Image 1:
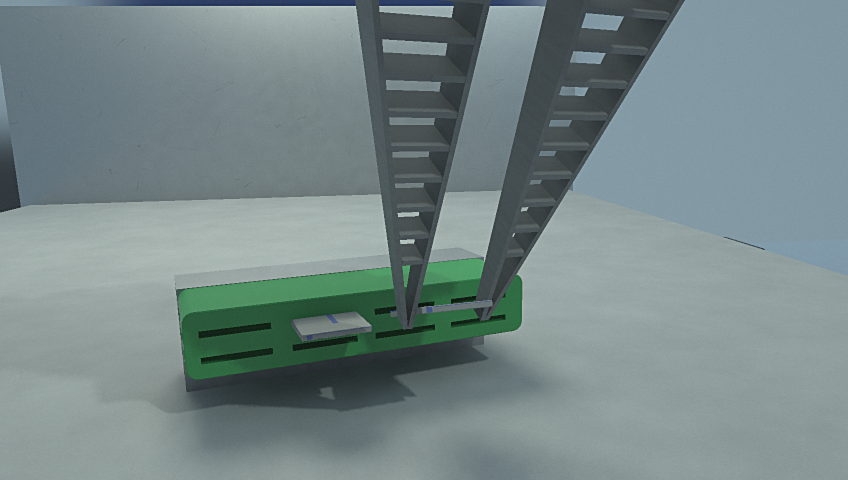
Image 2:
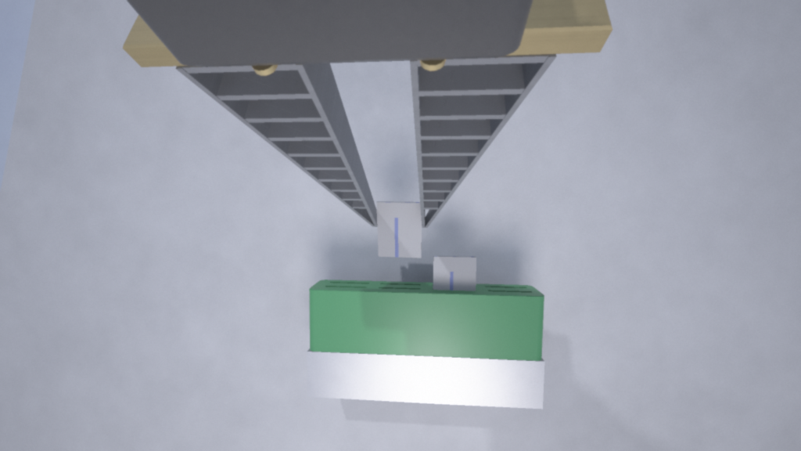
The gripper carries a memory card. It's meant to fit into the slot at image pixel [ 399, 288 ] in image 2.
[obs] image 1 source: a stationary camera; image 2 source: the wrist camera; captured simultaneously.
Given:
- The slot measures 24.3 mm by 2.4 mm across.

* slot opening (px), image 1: [405, 307]
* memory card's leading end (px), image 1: [422, 310]
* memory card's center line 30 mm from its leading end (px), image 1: [455, 307]
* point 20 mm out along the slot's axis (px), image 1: [424, 321]
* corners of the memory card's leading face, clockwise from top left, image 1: [390, 311], [453, 304], [453, 310], [390, 317]
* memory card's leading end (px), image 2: [399, 256]
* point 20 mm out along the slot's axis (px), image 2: [399, 253]
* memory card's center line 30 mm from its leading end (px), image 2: [399, 205]
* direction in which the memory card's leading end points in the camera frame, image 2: [0.01, 0.93, 0.36]
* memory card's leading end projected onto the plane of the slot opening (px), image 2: [399, 290]
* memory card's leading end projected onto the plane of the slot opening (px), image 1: [403, 298]

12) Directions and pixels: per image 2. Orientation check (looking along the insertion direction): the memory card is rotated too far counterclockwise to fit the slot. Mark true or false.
False

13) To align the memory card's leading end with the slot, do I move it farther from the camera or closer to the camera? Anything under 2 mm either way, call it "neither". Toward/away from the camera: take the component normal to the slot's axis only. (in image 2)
farther

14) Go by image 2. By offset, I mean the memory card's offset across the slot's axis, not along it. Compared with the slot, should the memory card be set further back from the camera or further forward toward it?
Further back

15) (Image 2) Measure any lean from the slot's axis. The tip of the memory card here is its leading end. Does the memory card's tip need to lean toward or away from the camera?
It needs to lean toward the camera.

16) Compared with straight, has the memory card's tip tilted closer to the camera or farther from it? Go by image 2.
Farther from the camera.

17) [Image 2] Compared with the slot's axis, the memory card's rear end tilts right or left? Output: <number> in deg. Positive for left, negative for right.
1

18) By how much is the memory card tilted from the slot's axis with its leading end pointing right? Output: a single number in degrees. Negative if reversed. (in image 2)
1
